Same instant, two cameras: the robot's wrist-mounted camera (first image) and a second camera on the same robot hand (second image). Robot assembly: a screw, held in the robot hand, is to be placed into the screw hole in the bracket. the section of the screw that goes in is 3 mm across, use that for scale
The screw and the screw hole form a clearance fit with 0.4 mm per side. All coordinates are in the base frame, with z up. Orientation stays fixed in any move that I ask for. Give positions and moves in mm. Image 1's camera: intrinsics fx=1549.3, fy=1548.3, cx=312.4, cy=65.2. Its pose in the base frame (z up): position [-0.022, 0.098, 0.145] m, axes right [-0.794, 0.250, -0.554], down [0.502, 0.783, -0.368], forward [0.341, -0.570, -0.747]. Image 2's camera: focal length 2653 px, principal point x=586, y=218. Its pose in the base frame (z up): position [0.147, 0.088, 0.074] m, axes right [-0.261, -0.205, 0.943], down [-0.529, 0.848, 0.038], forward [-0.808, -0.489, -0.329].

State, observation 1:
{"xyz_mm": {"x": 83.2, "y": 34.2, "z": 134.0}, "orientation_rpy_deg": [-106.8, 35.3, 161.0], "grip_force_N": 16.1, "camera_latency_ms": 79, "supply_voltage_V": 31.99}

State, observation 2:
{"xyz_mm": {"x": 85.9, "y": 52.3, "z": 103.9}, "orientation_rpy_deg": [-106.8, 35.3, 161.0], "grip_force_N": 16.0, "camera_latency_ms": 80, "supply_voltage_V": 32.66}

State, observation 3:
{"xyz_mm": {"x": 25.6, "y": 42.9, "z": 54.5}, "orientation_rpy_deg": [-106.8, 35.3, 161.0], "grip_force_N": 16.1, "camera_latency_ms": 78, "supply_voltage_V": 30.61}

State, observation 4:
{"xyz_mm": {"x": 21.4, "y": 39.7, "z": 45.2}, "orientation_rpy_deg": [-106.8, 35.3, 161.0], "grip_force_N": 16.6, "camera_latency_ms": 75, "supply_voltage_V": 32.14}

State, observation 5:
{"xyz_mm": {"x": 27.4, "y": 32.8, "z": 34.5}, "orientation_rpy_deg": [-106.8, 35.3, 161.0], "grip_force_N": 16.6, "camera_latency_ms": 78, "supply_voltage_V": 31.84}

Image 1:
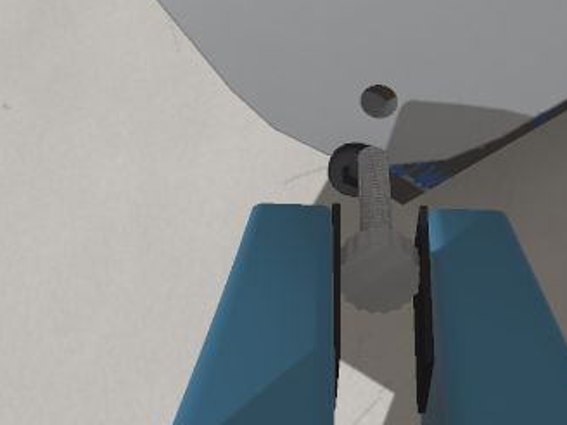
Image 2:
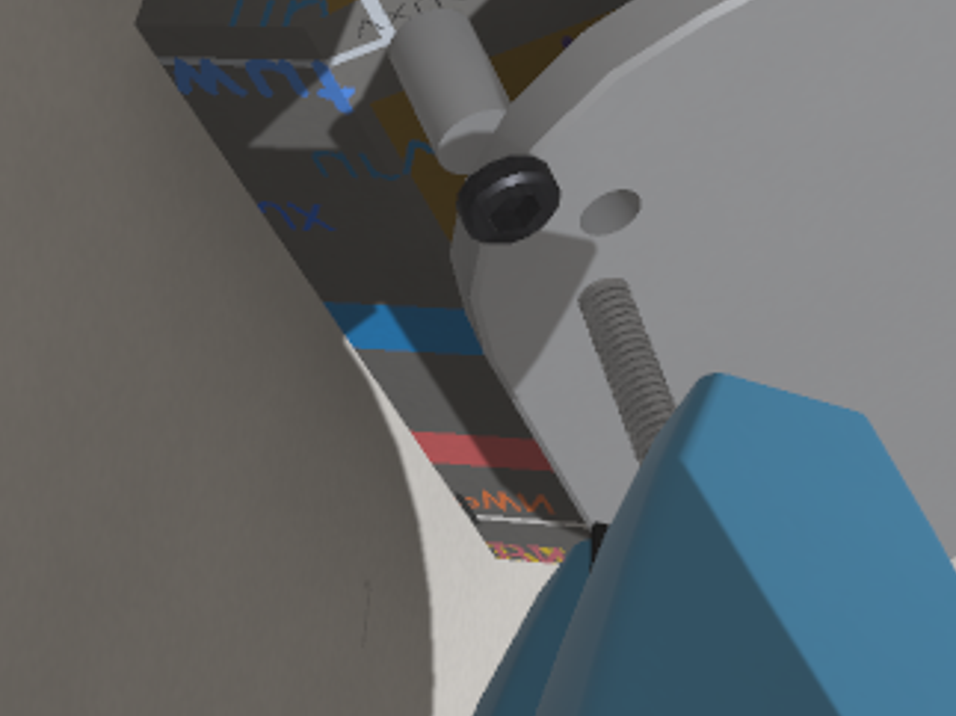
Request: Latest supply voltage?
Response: 31.84 V

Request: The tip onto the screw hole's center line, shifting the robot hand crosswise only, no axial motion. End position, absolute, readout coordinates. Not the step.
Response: {"x": 25.4, "y": 31.4, "z": 36.5}

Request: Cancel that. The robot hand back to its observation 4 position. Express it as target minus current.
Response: {"x": -6.0, "y": 6.9, "z": 10.7}
